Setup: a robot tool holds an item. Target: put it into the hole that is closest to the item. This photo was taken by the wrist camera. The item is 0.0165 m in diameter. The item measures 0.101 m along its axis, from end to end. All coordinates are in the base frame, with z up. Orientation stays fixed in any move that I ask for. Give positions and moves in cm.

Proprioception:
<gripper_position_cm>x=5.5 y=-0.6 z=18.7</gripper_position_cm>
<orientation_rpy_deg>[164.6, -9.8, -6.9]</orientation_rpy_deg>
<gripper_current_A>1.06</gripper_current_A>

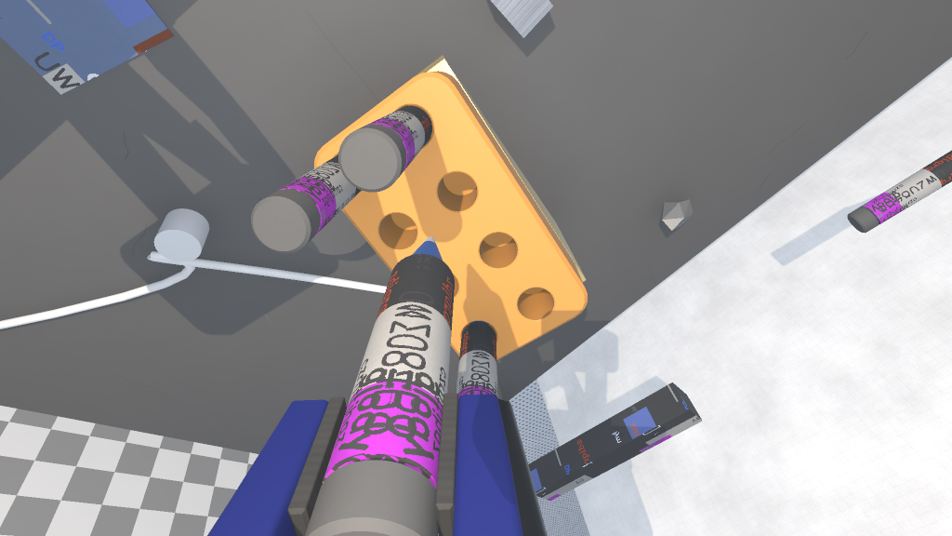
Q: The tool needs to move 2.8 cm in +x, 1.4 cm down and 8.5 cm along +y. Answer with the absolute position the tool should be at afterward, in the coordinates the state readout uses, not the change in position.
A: x=8.3 y=7.9 z=17.3
